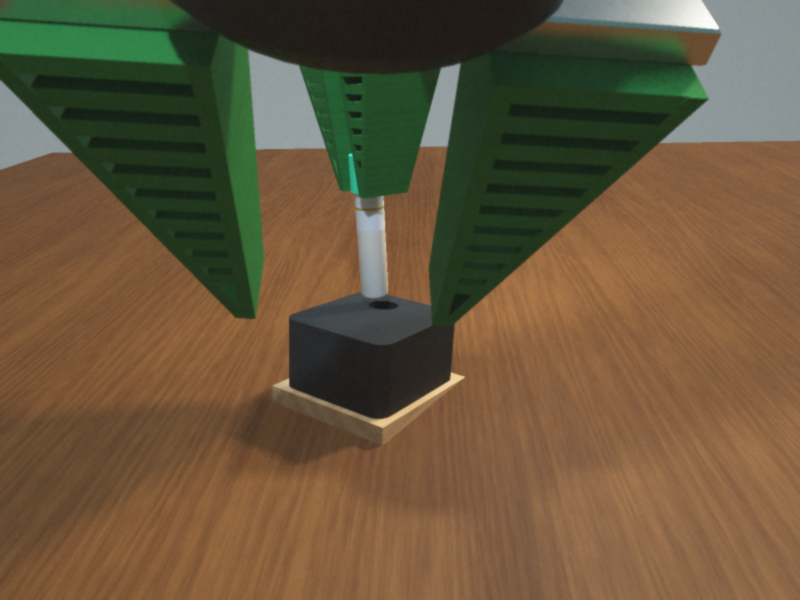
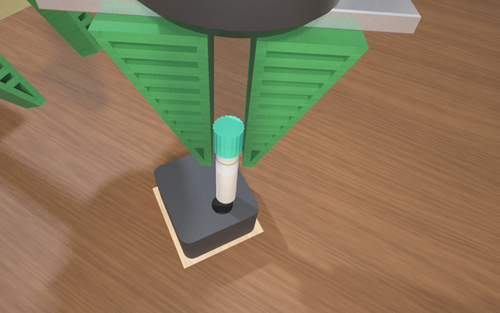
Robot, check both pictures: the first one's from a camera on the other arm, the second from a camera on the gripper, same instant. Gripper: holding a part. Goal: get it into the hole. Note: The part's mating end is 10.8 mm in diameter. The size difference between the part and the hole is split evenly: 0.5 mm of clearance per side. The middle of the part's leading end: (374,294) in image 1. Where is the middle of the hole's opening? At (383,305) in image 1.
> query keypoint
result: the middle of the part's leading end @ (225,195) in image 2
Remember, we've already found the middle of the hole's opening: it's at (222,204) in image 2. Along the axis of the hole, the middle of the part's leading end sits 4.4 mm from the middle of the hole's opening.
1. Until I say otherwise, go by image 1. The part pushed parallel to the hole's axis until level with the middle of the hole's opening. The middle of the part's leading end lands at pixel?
(374,304)
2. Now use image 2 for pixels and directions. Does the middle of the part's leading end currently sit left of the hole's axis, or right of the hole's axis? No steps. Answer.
Right
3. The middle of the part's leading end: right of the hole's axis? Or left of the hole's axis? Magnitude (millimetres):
Right, 1.8 mm
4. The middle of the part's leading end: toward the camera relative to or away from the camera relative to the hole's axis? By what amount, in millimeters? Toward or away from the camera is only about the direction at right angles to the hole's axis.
Away, 3.1 mm
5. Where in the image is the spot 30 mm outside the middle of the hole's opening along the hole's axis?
(223,177)
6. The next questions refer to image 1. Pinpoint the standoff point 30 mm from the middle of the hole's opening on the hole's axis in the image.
(386,230)
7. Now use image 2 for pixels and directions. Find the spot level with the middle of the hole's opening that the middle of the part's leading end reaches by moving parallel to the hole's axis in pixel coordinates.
(225,199)
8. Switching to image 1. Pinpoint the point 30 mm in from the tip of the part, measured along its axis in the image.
(370,219)
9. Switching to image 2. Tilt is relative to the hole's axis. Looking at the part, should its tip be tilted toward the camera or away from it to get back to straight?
away
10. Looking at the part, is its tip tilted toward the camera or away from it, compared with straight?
toward
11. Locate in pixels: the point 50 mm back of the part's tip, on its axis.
(228,134)
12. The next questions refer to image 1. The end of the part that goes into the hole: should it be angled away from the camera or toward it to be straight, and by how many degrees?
Toward the camera, 3°
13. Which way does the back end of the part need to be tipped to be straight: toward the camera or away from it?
The back end needs to be tipped away from the camera.
